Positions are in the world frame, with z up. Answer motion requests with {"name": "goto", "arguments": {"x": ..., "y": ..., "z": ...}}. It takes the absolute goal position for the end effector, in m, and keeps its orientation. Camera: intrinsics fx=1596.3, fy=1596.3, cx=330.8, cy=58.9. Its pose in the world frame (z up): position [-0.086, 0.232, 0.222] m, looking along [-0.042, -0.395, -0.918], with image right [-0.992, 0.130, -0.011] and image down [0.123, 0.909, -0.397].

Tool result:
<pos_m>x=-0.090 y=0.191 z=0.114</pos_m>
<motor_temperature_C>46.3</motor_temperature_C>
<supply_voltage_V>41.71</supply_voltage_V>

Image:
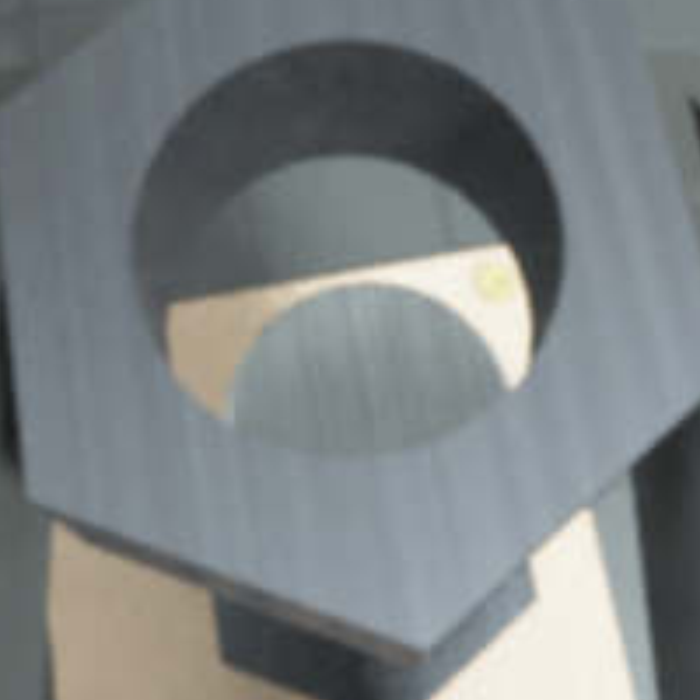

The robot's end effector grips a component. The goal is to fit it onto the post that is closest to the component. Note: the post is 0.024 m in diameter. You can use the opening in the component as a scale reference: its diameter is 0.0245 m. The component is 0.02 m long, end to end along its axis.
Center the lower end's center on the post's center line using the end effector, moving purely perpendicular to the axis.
{"name": "goto", "arguments": {"x": -0.091, "y": 0.194, "z": 0.114}}
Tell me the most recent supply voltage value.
41.71 V
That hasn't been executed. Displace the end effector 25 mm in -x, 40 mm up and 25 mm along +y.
{"name": "goto", "arguments": {"x": -0.115, "y": 0.216, "z": 0.154}}
